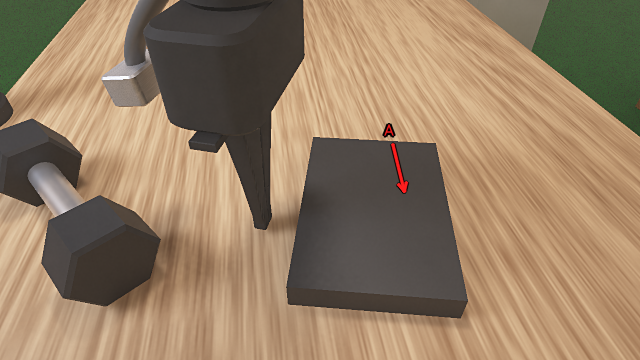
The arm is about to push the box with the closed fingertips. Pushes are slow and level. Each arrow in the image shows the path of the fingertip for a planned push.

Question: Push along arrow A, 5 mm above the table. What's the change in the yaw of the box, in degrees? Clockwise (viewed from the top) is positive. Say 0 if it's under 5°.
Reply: 14
